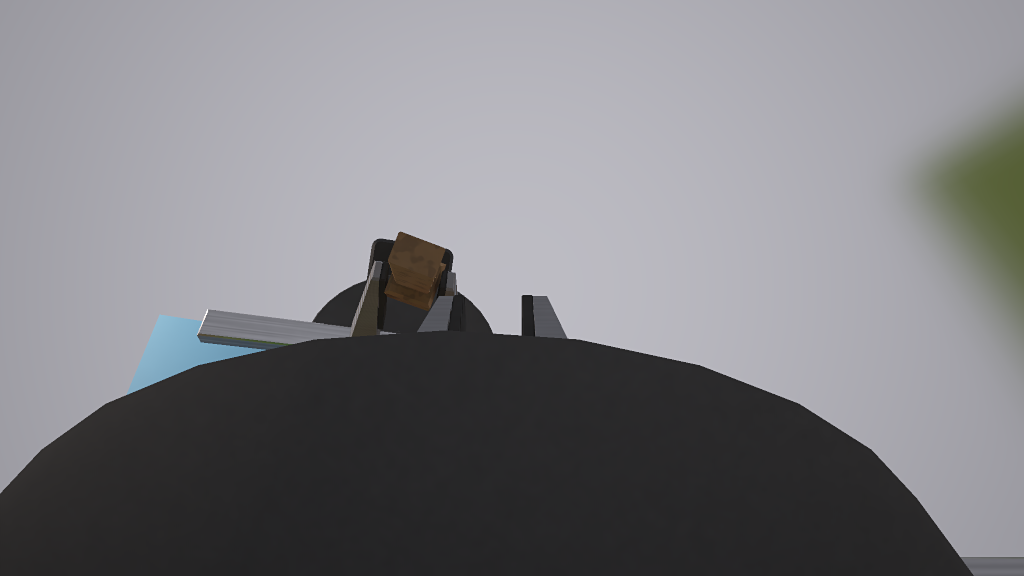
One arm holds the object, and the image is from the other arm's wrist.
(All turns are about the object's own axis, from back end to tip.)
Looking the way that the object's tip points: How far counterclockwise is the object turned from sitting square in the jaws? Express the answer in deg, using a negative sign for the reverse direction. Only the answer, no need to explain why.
+12
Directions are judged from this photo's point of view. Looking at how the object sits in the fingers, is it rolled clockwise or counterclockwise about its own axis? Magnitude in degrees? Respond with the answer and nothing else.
clockwise, 12 degrees
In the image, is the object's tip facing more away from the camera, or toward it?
toward
